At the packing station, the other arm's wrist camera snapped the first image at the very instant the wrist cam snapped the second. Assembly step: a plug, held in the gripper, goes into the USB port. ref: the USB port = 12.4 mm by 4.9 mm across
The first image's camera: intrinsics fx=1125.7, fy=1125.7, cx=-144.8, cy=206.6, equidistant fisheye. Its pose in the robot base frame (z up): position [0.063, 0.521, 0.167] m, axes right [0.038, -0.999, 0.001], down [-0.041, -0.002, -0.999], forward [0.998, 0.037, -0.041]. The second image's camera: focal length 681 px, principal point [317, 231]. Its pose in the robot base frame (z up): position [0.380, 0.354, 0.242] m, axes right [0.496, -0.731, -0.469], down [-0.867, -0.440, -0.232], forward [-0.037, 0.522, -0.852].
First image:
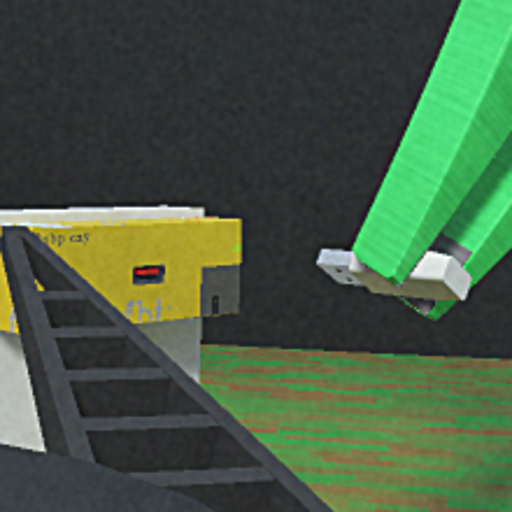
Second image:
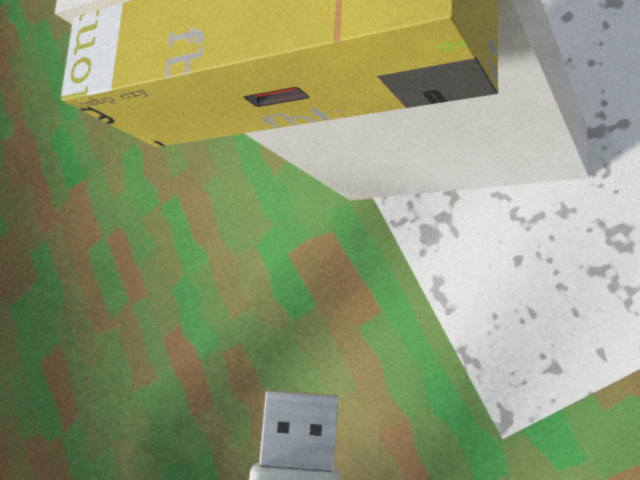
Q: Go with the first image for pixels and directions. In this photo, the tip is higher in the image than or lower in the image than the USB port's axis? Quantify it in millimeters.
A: 8.0 mm higher

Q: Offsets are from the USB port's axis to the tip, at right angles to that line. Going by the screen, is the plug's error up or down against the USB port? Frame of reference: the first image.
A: The error is up on the screen.

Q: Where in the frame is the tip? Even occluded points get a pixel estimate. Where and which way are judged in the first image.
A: [330, 266]

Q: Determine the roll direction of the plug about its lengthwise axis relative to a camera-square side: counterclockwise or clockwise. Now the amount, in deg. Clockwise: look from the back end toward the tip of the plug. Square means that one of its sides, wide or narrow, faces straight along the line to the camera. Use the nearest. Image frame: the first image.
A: 23° clockwise

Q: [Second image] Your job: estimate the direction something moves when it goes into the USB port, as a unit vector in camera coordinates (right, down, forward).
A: [0.06, -0.97, 0.23]

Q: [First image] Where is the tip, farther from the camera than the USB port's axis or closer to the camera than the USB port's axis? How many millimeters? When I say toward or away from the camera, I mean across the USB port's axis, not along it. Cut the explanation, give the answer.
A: 12.9 mm farther

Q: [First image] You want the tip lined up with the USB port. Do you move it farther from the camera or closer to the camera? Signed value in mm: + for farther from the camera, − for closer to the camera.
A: -12.9

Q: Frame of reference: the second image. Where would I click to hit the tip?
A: [302, 392]

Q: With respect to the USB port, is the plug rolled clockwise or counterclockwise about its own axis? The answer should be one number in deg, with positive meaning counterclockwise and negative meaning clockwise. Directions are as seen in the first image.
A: -30

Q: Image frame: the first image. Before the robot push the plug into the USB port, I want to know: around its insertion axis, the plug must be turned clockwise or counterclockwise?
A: Counterclockwise

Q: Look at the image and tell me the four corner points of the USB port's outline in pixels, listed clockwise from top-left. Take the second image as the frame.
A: [244, 97], [296, 87], [308, 97], [257, 106]

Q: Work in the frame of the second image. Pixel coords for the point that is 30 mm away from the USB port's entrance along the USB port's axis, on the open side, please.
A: [265, 240]

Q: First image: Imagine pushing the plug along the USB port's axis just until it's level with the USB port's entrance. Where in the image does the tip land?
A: [181, 251]

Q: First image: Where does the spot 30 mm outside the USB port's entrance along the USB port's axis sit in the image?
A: [221, 283]

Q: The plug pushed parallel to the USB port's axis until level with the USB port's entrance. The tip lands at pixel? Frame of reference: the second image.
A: [321, 72]

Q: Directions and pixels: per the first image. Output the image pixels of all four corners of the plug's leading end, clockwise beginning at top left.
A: [321, 248], [344, 268], [338, 283], [315, 263]

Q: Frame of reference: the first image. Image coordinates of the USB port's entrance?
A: [149, 274]

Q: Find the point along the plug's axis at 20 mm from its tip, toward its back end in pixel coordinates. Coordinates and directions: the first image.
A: [388, 271]

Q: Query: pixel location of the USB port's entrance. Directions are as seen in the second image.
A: [276, 97]

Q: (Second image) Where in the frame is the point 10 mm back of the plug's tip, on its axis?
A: [297, 455]

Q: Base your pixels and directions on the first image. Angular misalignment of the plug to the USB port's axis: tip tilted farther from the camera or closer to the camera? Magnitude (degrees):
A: 1° farther
